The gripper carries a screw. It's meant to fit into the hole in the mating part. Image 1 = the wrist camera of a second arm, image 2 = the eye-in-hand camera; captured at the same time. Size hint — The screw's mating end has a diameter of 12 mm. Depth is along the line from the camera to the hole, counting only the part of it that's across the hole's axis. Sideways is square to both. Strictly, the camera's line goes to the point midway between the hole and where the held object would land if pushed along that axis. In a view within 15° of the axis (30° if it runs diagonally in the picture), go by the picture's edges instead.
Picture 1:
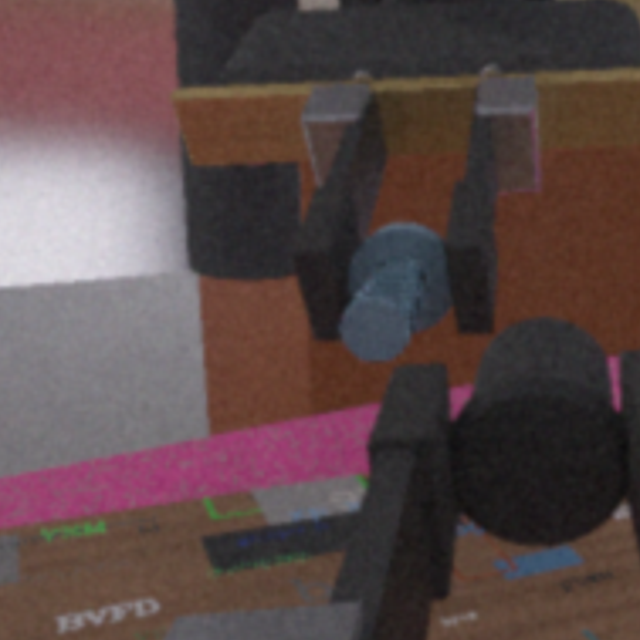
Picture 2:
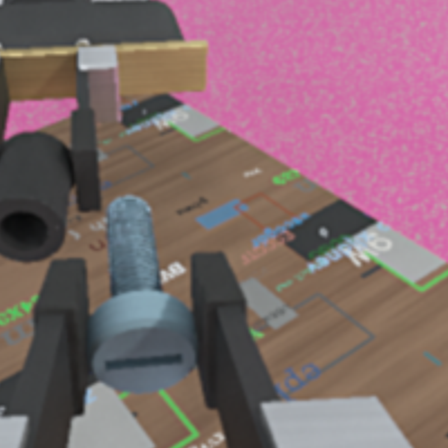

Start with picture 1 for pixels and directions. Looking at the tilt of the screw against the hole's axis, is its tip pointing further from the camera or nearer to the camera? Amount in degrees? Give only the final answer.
3 deg nearer
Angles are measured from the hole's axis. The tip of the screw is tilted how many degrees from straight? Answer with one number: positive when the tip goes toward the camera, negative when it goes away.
+3°
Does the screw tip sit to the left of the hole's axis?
yes
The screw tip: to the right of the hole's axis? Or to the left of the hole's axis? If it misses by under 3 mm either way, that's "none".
left
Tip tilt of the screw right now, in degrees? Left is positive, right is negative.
-2°
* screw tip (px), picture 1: [374, 331]
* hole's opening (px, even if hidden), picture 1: [544, 380]
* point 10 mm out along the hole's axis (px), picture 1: [545, 362]
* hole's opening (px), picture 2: [23, 231]
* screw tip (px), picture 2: [128, 213]
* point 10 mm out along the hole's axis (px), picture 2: [19, 254]
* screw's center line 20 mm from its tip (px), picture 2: [133, 264]
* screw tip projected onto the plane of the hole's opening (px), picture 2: [127, 201]
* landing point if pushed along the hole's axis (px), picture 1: [367, 341]
